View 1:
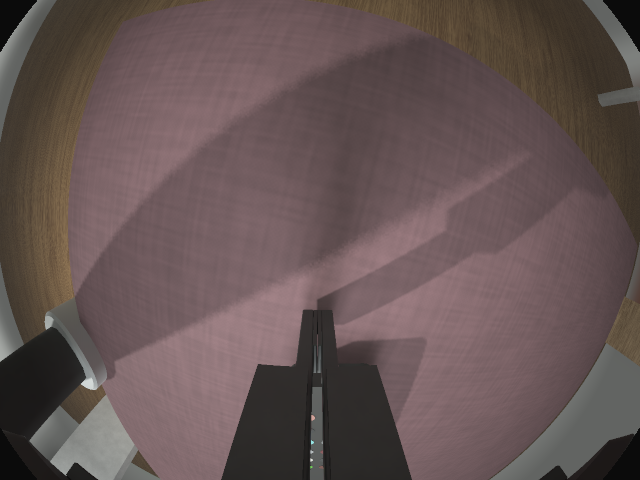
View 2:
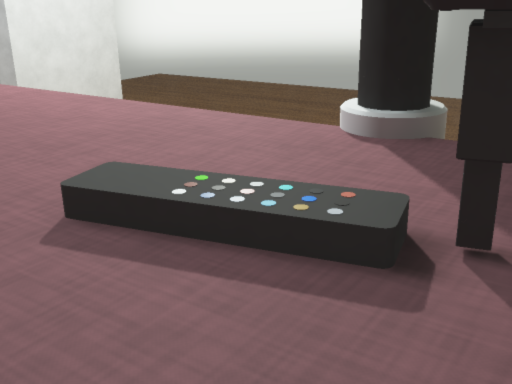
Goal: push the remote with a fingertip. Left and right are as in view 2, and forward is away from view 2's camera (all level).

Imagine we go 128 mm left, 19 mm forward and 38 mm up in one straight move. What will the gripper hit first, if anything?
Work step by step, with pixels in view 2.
Path of the gripper's tip: [473, 242] to [188, 154]
Height above the table: 4 mm to 42 mm
After 25 mm, a finger hits the remote at [406, 203].
Answer: The remote
